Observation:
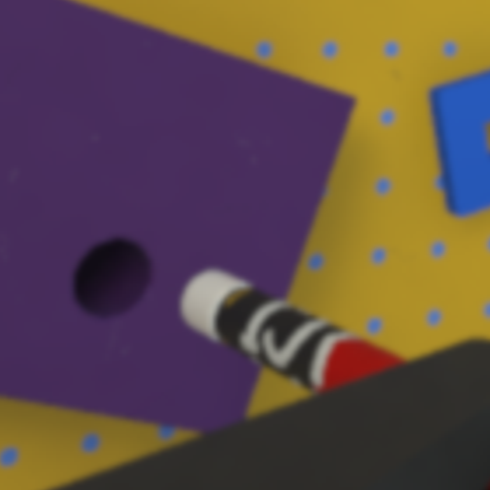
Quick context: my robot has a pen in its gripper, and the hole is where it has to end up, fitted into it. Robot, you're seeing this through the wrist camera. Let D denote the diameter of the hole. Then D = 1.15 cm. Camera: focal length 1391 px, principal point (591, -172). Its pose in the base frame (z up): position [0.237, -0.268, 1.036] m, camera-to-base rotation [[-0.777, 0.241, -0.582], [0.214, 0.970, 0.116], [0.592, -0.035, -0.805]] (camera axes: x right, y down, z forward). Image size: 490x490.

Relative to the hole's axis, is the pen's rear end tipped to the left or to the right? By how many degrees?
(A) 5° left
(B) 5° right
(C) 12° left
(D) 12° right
B

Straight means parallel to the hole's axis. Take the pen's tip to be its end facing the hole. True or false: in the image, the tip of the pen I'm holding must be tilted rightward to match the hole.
True

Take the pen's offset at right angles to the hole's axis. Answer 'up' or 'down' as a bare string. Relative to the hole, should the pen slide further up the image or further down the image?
down

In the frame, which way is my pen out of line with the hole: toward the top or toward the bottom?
top

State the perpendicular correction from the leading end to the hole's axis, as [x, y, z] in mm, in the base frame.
[2.9, 3.5, 0.0]

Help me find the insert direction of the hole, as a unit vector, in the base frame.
[0.00, 0.00, -1.00]

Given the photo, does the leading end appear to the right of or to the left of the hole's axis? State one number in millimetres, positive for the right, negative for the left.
+1.9

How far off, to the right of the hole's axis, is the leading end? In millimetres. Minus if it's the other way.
+1.9

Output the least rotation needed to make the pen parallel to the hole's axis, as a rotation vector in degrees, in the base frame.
[2, 5, 0]

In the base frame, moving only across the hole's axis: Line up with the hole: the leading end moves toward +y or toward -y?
+y

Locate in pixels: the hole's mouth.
(113, 278)

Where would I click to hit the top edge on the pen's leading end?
(205, 277)

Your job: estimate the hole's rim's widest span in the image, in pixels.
86

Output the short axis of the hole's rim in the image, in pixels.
71

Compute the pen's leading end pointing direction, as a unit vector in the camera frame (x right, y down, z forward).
[-0.66, 0.02, 0.75]

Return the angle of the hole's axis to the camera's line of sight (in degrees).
23

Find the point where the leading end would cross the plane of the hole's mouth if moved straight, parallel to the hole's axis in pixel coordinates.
(127, 248)

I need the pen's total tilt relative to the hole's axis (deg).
5
